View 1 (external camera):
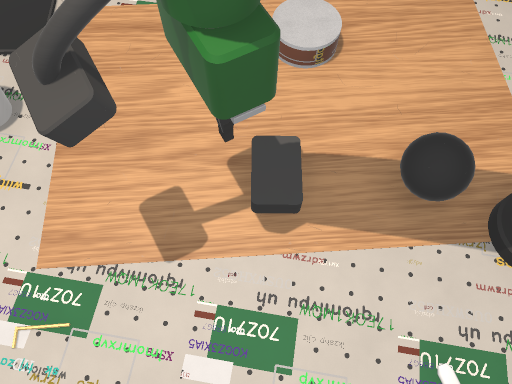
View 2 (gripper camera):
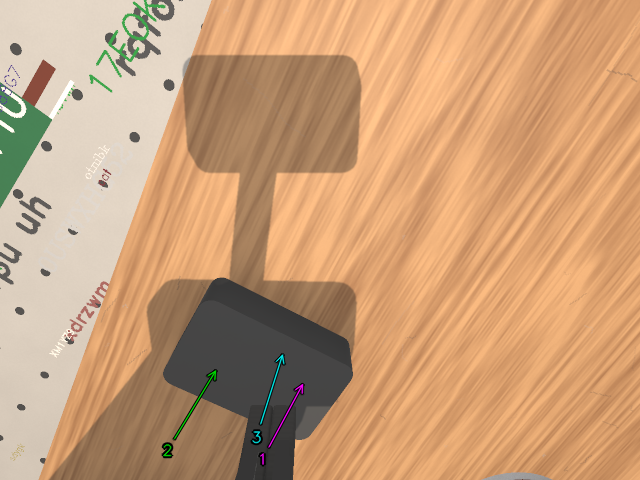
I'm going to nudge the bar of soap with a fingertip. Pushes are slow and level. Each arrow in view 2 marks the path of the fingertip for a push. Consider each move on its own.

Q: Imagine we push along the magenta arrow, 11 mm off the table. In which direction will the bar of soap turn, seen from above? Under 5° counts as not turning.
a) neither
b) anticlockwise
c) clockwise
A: b

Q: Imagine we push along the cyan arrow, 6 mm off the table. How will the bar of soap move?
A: It slides, and turns counterclockwise by about 30° (seen from above).
